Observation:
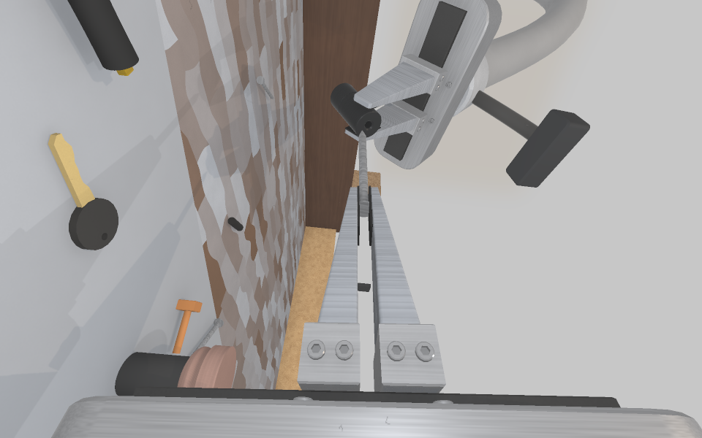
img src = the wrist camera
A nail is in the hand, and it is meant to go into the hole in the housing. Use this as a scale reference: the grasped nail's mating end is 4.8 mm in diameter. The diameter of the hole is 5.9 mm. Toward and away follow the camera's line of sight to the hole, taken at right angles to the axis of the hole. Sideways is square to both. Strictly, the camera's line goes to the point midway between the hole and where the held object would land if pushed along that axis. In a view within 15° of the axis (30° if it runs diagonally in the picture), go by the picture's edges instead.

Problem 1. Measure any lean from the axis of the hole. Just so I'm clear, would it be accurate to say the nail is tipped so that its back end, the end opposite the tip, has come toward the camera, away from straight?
Yes
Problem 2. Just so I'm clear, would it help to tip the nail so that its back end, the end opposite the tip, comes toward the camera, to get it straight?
No
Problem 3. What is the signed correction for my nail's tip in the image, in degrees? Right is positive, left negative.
-19°
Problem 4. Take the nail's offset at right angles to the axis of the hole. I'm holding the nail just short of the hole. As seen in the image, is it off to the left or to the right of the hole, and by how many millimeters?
To the left, 5.7 mm
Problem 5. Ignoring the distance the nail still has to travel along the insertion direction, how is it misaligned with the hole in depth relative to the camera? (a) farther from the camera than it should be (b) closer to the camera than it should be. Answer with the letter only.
b
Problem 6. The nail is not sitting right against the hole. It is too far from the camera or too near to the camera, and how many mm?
Too near to the camera, by 4.2 mm.
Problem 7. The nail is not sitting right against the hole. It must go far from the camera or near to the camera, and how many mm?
Far from the camera, by 4.2 mm.
